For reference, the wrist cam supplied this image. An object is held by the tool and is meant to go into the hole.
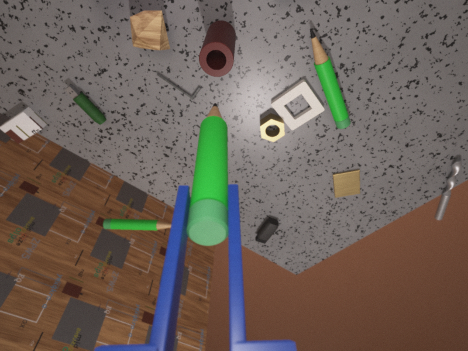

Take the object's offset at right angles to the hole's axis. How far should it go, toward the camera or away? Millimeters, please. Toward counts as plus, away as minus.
+5 mm
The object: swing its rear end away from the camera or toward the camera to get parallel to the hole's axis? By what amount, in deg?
Away, 3 degrees
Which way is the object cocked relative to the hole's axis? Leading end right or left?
Left
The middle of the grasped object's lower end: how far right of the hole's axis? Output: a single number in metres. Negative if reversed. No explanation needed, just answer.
0.005
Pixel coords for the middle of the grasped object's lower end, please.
[215, 104]
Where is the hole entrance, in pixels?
[216, 60]
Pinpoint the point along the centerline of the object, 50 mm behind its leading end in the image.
[212, 145]
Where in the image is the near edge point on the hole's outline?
[218, 50]
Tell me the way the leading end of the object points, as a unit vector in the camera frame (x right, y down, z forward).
[-0.02, -0.61, 0.79]
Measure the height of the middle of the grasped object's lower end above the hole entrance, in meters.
0.062 m
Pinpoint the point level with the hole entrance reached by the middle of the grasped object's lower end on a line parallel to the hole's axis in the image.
[221, 67]
